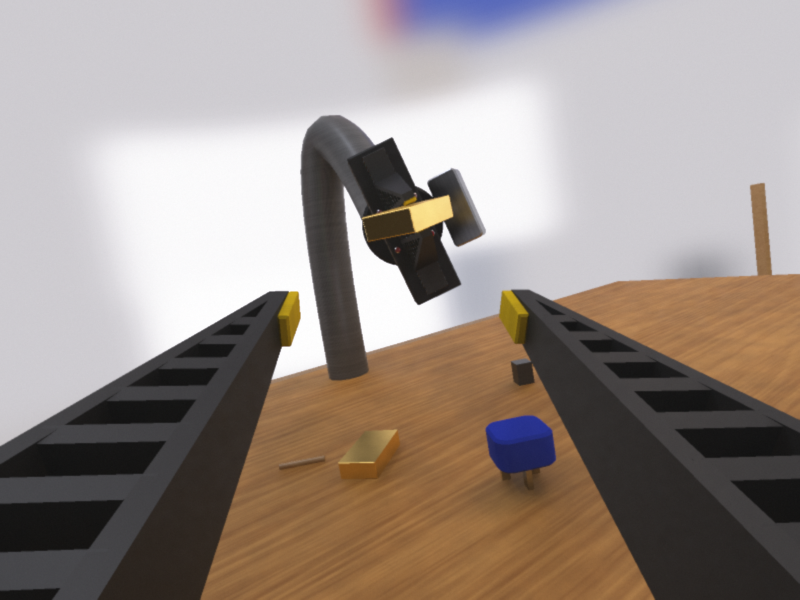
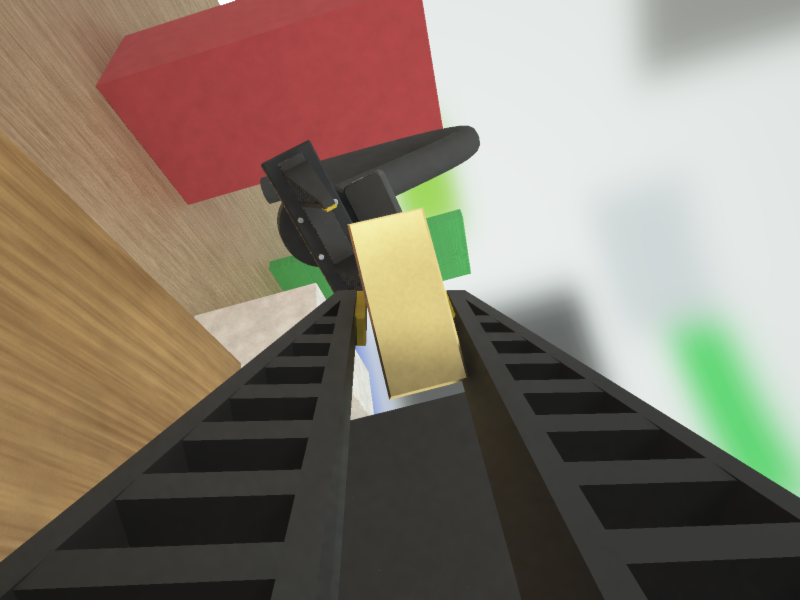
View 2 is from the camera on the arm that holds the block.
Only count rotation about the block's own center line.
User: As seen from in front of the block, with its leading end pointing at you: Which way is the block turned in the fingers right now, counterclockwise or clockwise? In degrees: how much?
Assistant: clockwise, 13 degrees
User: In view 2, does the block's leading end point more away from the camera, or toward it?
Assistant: away
